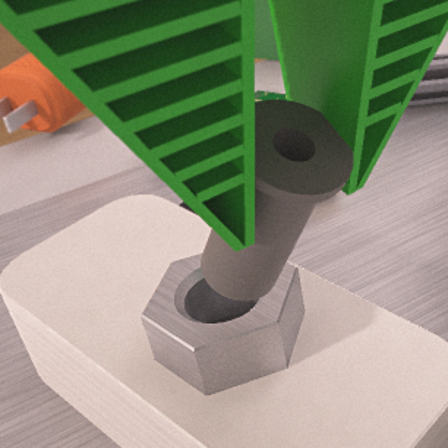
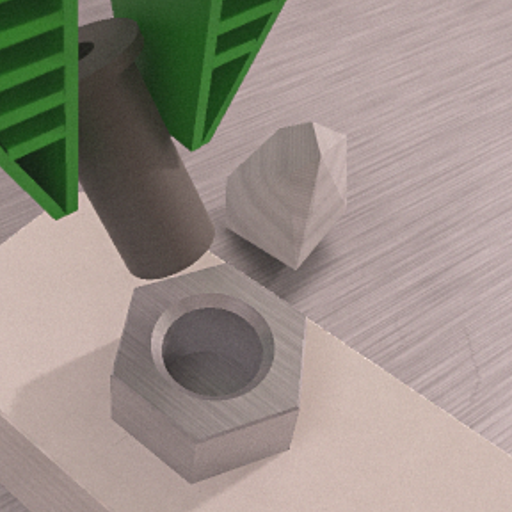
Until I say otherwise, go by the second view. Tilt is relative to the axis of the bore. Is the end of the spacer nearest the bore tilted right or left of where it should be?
right

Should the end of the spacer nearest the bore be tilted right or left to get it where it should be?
left

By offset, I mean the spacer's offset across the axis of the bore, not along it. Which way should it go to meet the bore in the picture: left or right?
Right

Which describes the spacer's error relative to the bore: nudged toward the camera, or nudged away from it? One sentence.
It's nudged away from the camera.

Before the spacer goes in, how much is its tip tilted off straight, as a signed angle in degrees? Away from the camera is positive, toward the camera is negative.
-12.8°
